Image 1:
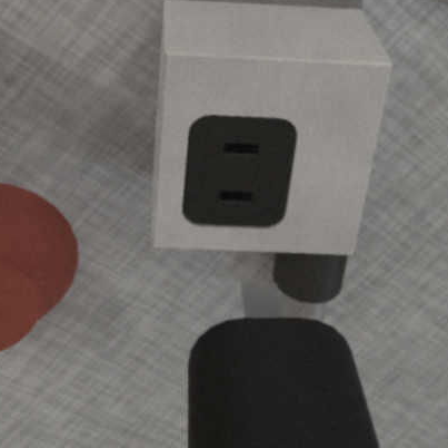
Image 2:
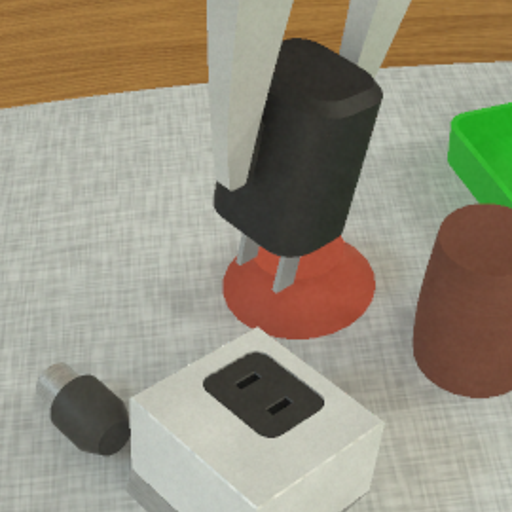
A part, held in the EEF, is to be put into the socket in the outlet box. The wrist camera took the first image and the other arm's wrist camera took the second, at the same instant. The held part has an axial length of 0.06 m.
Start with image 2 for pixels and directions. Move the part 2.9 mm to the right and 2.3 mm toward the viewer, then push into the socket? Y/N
No. Swing the part's back end 5.8 degrees to the left and 2.9 degrees away from the viewer, pivoting on its tip. Turn it 3.8 degrees clockwise, as seen from its back end. Then make that move, and slide it straight in.

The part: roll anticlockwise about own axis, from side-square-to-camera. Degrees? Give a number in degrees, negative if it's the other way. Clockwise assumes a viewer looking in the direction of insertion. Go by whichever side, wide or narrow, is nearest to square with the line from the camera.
-34.7
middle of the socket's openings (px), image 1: [238, 174]
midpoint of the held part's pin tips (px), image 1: [257, 315]
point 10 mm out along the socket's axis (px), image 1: [242, 201]
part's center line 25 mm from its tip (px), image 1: [272, 421]
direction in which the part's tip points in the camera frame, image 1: [0.00, -0.33, 0.94]
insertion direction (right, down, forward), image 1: [-0.02, -0.43, 0.90]
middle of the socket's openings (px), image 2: [263, 392]
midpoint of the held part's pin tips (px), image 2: [264, 273]
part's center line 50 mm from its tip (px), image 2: [304, 106]
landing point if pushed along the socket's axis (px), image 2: [253, 385]
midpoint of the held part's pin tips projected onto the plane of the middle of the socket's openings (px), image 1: [238, 187]

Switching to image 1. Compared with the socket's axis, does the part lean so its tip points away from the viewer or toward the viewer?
away

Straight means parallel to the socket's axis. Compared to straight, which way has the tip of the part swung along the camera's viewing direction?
Away from the camera

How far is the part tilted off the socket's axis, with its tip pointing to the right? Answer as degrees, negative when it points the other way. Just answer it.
0.4
